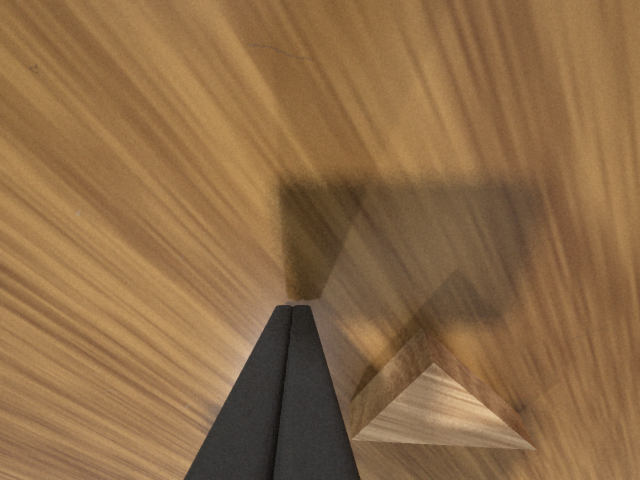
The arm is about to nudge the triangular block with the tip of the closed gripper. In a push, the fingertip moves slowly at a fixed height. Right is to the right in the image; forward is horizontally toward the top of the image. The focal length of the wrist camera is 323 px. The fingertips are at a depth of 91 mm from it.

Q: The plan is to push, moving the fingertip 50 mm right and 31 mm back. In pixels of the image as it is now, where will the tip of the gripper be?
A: [449, 390]

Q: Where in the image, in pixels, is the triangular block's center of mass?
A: [436, 402]

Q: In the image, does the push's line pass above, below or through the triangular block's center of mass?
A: Above it

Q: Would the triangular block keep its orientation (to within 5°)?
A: No
